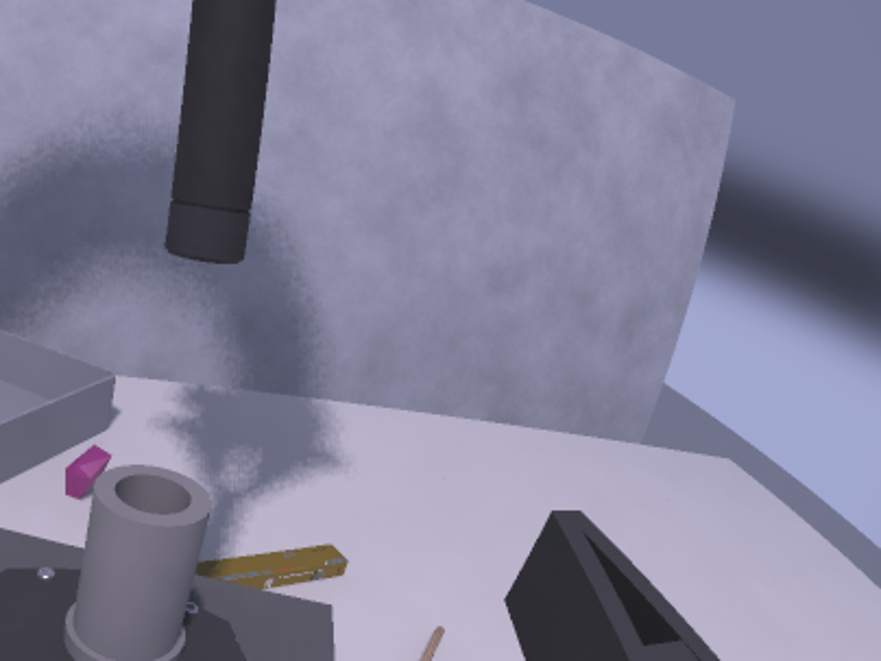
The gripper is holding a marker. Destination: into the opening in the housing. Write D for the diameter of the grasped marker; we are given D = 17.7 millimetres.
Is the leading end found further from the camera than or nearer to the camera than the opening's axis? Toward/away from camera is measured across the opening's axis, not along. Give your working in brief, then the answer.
Leading end at (203, 256), opening at (153, 493)
Gap along the axis ≈ 59.3 mm
Pushed straight in, it lands at (161, 490)
Its miss has a component of 4.9 px further from the camera
Scale that way ≈ 1.95 px/mm
Offset = 4.9 / 1.95 = 2.5 mm
Final answer: Further
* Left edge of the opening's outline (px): (115, 486)
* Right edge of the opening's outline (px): (191, 501)
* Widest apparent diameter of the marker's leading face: 71 px
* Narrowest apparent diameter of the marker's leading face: 10 px
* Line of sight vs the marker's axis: 82°
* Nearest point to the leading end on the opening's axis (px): (195, 257)
